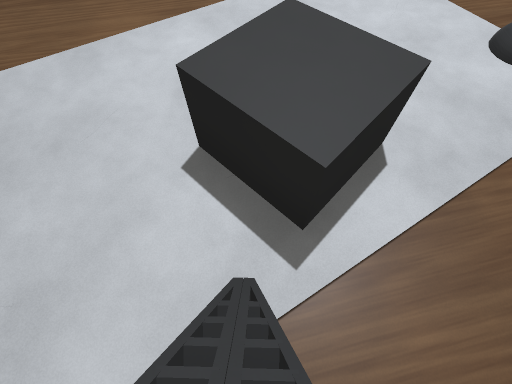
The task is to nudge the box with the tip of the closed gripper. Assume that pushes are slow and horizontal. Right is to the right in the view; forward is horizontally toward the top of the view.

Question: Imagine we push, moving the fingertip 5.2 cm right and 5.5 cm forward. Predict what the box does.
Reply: It slides, and turns counterclockwise by about 25° (seen from above).

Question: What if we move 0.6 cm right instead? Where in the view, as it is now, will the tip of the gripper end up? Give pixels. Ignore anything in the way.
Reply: [255, 282]
